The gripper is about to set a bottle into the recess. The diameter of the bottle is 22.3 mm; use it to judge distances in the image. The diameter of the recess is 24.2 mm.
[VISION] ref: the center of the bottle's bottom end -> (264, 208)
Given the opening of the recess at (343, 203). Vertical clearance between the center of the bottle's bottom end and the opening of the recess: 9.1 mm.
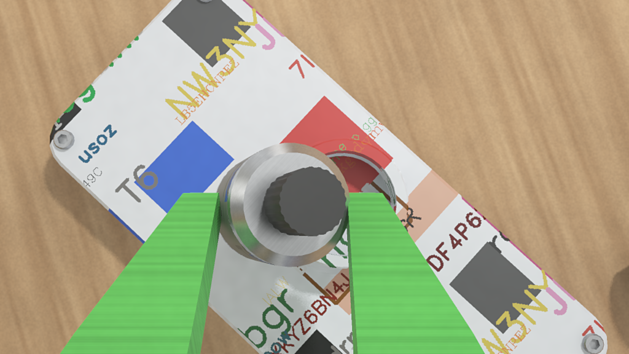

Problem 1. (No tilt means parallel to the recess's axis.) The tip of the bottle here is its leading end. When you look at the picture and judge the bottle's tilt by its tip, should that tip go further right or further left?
The tip should go further right.
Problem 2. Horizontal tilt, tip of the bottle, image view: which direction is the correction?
Right
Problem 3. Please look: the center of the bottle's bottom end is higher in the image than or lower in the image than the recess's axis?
lower
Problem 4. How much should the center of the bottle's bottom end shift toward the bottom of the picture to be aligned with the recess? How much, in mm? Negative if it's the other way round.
-1.6
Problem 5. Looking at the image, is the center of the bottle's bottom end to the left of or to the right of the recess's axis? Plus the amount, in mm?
left, 17.4 mm
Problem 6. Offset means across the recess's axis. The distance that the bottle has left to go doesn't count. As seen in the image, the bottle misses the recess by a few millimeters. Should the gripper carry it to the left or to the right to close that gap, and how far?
To the right, 17.4 mm
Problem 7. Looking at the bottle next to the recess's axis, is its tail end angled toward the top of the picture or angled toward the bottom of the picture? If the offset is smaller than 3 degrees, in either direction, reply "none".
none
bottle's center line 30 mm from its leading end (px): (300, 203)
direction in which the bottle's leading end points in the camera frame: [-0.28, 0.08, 0.96]
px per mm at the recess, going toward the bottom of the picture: 4.4
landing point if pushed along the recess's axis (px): (267, 209)
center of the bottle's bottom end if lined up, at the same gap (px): (345, 201)
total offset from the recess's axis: 17.5 mm
